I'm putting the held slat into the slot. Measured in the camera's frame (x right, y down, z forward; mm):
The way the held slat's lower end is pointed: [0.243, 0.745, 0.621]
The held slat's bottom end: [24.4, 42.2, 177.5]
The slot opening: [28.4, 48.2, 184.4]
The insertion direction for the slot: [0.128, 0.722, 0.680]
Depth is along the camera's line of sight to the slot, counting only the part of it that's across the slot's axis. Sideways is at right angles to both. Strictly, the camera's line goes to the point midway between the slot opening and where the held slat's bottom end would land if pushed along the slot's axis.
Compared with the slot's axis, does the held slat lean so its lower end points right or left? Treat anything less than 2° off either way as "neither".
right
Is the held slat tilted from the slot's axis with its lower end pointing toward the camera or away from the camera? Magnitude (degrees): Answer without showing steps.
toward, 3.0°
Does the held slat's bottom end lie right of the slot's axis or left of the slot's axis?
left
